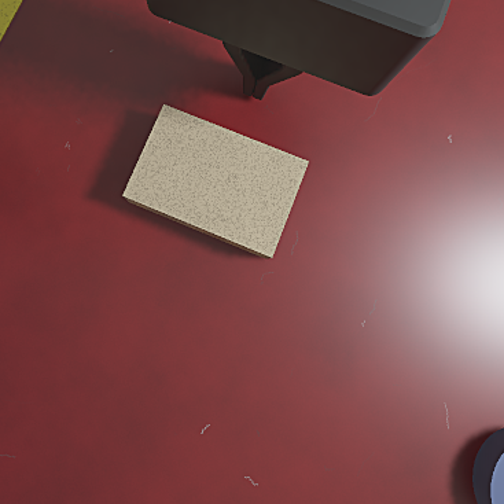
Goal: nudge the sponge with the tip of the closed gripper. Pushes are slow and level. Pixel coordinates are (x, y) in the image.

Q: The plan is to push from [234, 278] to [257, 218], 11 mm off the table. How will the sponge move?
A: It slides, and turns counterclockwise by about 25° (seen from above).
